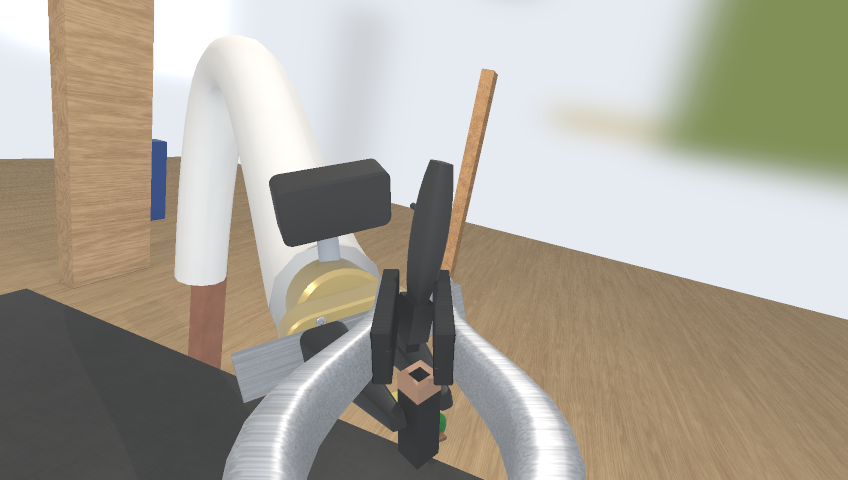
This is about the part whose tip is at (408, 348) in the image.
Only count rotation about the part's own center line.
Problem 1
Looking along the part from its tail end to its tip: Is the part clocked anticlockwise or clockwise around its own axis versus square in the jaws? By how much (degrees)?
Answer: anticlockwise, 30°

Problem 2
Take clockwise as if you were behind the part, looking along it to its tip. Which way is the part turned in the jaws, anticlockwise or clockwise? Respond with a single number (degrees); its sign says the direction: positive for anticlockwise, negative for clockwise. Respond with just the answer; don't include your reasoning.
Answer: +30
